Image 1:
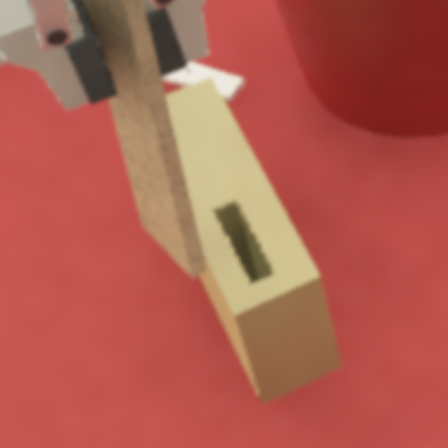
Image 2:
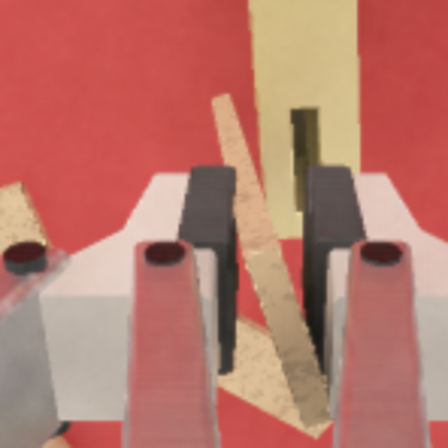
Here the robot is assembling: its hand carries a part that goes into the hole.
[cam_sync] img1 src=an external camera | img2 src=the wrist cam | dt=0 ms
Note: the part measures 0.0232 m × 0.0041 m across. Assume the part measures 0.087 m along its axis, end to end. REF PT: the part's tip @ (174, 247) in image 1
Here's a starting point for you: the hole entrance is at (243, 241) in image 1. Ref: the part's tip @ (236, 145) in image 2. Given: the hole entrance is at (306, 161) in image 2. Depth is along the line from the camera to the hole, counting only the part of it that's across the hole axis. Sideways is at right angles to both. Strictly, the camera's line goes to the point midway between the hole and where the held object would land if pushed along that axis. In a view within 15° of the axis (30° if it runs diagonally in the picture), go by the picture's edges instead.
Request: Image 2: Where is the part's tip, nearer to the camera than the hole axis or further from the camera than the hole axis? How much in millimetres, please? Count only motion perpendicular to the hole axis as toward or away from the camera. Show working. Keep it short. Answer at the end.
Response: Image 2: tip at (236, 145), hole at (306, 161)
Image 1: tip at (174, 247), hole at (243, 241)
Let g be the gap along the axis, d the offset away from image 2's camera, and s the offset to the right in image 2
s ≈ -14.8 mm
In image 2 it looks -7.5 mm out along the axis: 0.38 g + 0.92 d + 0.1 s = -7.5
In image 1 it looks 3.4 mm out along the axis: 0.62 g - 0.76 d + 0.18 s = 3.4
Solving: g = 1.2 mm, d = -7.0 mm
=> nearer, 7.0 mm
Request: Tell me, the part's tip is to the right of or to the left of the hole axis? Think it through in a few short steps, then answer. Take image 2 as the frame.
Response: Tip at (236, 145), hole at (306, 161)
Gap along the axis ≈ 1.2 mm
Pushed straight in, it lands at (236, 143)
Its miss has a component of 66.2 px to the left
Scale that way ≈ 4.48 px/mm
Offset = 66.2 / 4.48 = 14.8 mm
=> left
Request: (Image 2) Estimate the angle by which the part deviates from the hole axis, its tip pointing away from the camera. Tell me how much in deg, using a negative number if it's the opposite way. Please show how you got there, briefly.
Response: If it were straight, the part would be seen about 20° from end-on
It's seen about 15° from end-on
Its back end leans 20 - 15 = 5° nearer to the camera, so its tip points further from the camera
=> 5
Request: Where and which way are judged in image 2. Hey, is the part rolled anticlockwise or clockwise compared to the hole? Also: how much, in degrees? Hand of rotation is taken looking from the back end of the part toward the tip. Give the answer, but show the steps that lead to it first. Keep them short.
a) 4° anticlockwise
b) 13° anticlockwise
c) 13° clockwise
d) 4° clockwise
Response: Across its tip, its midline runs from (228, 148) to (245, 142)
Matched to the hole, that would run from (227, 146) to (245, 144)
So it's rolled about 13° anticlockwise
=> b
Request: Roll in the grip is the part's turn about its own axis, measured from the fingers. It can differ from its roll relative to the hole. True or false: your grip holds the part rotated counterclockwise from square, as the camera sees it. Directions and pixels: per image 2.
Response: True
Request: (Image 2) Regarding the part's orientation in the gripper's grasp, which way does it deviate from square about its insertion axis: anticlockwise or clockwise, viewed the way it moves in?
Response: Anticlockwise
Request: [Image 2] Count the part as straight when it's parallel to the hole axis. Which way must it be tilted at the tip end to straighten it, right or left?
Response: right
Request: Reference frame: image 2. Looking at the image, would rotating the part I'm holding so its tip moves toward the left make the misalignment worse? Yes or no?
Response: Yes
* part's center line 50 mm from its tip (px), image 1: (135, 93)
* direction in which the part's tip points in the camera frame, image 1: [0.06, 0.79, 0.61]
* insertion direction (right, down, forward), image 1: [0.07, 0.71, 0.70]
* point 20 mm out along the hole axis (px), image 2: (316, 198)
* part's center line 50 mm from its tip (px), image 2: (259, 225)
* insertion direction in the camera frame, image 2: [-0.05, -0.39, 0.92]
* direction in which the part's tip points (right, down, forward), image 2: [-0.10, -0.30, 0.95]
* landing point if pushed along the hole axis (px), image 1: (175, 250)
